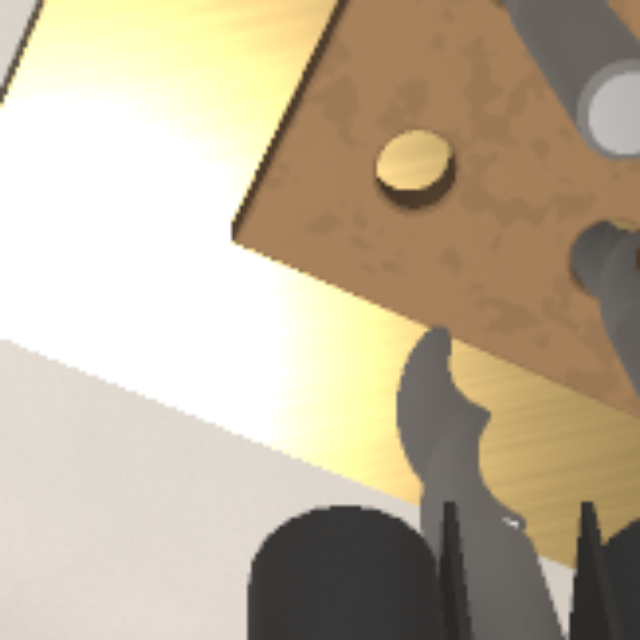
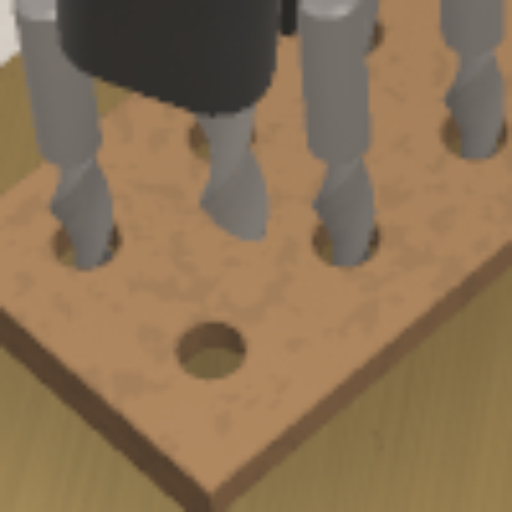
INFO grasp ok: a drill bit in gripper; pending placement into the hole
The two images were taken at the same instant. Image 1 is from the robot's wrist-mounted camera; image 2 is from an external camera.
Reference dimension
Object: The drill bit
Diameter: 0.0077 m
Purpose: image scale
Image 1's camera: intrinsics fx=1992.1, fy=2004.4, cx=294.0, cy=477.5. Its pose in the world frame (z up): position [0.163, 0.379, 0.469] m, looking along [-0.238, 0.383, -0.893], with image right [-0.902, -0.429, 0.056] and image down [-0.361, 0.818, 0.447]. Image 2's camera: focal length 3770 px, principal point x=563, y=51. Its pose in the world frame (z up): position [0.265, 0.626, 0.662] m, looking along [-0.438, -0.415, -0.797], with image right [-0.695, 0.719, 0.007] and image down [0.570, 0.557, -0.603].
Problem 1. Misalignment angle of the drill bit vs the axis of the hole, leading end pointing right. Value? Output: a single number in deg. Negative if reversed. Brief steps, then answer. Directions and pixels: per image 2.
Leading end at x=236, y=222
10 mm back along its center line: x=229, y=172
If it were straight, that would be at x=231, y=171
The difference has a component of 1.8 px left
At about 9.02 px/mm, that's 1.8 / 9.02 = 0.2 mm
Its rear end leans asin(0.2 / 10) = 1° that way, so its leading end points right
Answer: 1
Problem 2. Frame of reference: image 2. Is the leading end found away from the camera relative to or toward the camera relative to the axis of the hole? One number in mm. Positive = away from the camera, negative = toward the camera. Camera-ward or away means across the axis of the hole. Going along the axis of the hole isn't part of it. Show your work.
Image 2: leading end at x=236, y=222, hole at x=211, y=348
Image 1: leading end at x=427, y=364, hole at x=417, y=171
Let g be the gap along the axis, d the offset away from image 2's camera, and s the offset to the right in image 2
s ≈ 4.7 mm
In image 2 it looks 13.7 mm out along the axis: 0.54 g + 0.84 d - 0.01 s = 13.7
In image 1 it looks -4.7 mm across the axis (right is positive): 0.99 d + 0.12 s = -4.7
Solving: g = 33.7 mm, d = -5.3 mm
Answer: -5.3
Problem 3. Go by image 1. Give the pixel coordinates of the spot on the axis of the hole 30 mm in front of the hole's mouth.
x=455, y=278
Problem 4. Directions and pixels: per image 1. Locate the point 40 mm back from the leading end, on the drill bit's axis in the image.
x=488, y=584
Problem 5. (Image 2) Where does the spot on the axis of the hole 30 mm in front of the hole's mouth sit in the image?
x=193, y=206
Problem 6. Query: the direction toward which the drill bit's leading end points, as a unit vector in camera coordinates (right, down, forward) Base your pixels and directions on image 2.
[0.01, 0.60, 0.80]
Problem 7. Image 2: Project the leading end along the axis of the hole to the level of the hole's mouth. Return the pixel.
x=253, y=380
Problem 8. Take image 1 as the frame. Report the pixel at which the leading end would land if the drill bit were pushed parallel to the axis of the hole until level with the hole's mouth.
x=390, y=234
